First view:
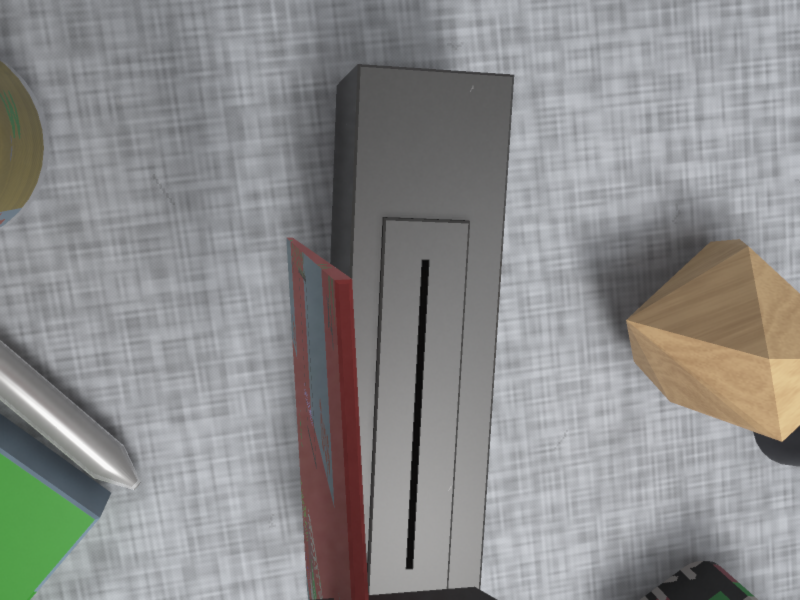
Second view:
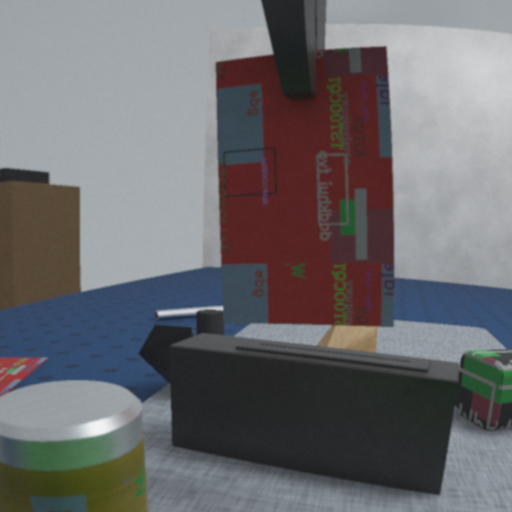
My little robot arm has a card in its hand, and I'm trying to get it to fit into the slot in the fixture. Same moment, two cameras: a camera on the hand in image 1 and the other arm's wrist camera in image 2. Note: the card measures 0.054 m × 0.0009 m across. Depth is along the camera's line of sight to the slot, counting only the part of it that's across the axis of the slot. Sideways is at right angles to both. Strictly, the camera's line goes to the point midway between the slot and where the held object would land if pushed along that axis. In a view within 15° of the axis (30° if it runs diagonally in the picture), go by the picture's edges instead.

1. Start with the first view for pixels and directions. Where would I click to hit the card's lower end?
[299, 416]
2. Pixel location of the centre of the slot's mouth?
[417, 418]
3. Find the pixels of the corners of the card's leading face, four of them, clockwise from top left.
[286, 246], [292, 246], [312, 578], [306, 579]
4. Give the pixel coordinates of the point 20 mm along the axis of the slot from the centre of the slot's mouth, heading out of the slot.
[441, 458]
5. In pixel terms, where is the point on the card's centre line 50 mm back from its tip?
[322, 537]
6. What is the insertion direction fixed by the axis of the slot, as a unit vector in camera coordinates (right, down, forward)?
[-0.16, -0.16, 0.98]
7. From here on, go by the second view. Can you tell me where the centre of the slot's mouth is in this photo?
[332, 352]
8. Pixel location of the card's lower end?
[305, 324]
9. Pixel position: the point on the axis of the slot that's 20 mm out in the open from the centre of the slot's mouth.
[336, 295]
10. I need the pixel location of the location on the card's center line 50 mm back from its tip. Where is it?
[302, 161]
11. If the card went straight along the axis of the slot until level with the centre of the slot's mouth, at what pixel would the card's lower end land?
[304, 364]
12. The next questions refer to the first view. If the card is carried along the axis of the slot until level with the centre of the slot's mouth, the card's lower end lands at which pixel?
[296, 394]
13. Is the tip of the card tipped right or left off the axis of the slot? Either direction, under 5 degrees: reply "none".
none
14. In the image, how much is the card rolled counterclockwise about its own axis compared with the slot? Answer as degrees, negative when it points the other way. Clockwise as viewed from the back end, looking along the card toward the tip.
+4.8
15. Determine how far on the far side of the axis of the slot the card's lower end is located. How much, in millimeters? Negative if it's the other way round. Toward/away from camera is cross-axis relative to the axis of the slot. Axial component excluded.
-11.8
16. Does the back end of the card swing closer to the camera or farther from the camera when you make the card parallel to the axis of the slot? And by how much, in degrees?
Farther, 3.2 degrees
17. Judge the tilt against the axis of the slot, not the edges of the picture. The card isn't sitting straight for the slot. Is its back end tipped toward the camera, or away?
Toward
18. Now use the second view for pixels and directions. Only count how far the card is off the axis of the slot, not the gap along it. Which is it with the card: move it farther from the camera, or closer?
Move it farther from the camera, 18.8 mm.
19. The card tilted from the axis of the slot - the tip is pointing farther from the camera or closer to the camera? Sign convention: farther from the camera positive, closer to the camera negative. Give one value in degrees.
-0.8
